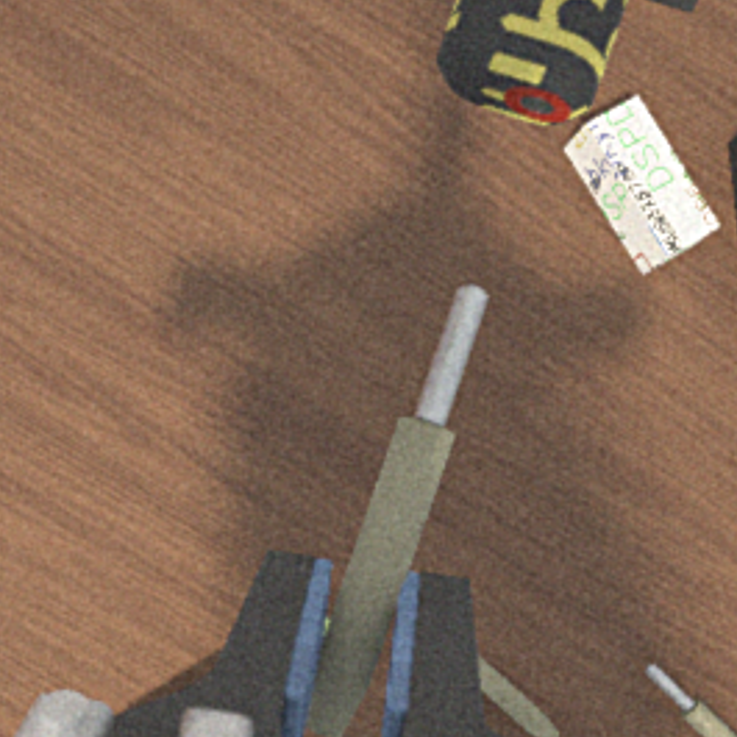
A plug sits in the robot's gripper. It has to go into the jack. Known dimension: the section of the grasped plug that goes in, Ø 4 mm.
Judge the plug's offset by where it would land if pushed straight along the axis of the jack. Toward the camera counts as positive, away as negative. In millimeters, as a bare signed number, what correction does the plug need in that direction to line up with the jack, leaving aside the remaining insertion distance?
2.6
